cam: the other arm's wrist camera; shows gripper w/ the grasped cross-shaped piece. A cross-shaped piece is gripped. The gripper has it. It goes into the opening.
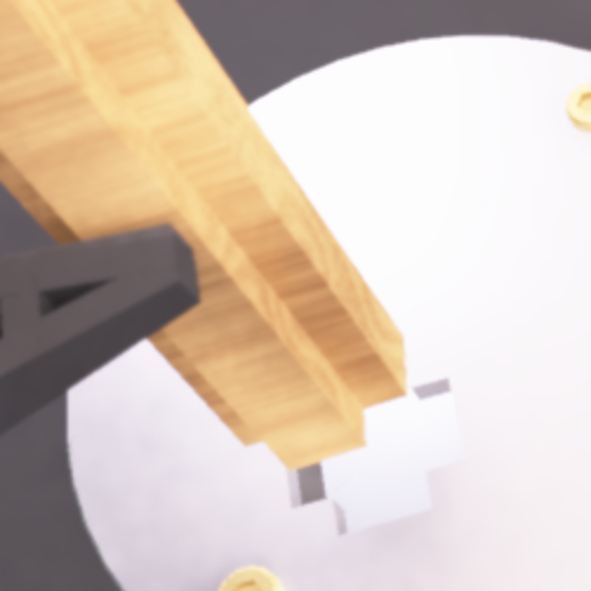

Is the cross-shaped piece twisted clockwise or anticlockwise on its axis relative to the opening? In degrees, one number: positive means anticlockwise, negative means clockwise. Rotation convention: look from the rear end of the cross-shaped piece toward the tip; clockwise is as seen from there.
-2
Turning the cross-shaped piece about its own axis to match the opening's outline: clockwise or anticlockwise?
anticlockwise
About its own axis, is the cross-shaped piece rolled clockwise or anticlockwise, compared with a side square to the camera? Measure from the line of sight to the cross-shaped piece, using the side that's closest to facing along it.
clockwise
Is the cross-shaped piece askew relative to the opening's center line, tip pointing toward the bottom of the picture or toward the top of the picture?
down
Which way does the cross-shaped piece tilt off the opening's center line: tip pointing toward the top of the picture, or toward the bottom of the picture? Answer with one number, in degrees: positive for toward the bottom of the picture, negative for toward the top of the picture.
+12
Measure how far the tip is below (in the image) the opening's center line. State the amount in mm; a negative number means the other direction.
+1
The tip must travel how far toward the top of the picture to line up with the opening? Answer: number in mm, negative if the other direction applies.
+1
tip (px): [326, 390]
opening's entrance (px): [371, 441]
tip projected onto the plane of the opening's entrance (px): [374, 448]
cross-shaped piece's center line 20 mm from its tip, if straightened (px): [254, 305]
